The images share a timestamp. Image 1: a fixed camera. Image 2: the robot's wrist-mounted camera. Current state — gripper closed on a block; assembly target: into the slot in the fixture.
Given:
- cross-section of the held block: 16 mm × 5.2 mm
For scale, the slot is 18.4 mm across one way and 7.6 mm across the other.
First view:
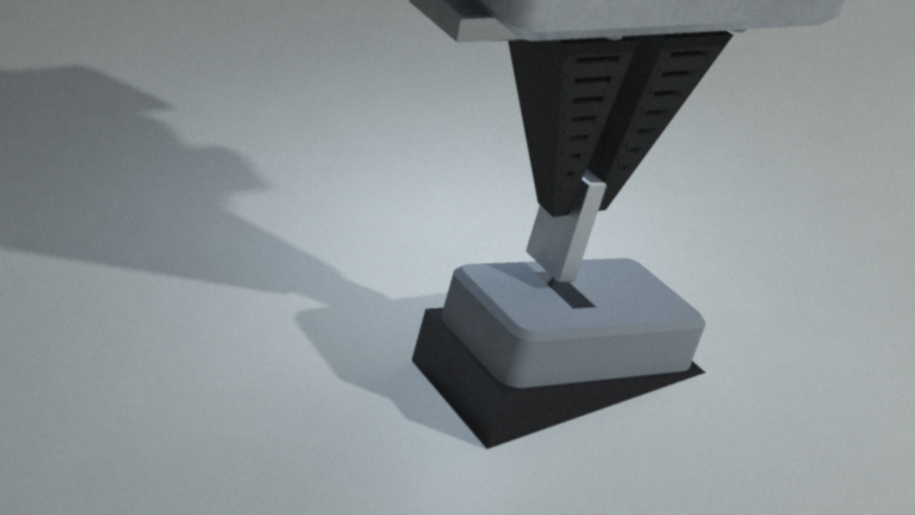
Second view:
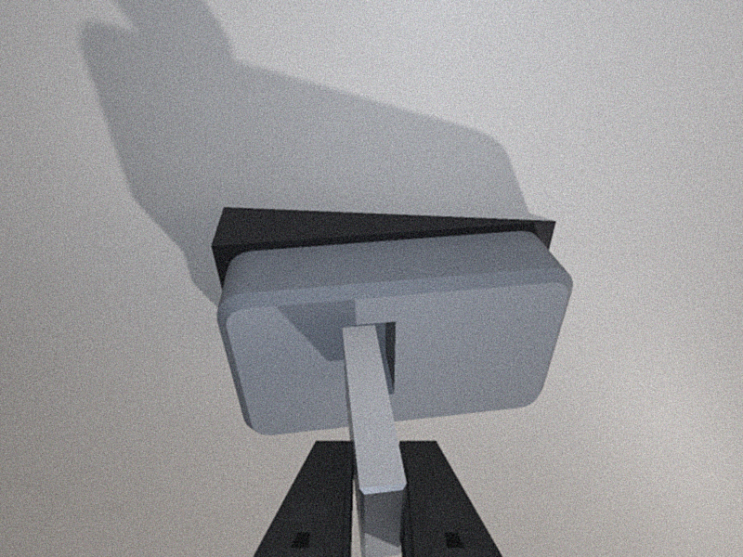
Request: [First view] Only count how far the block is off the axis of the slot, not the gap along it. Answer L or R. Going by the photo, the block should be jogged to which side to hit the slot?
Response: R

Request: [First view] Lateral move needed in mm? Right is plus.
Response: 5 mm

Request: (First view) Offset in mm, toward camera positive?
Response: -1 mm

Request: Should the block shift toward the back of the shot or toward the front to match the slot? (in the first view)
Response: Toward the front

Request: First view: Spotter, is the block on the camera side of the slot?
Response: No
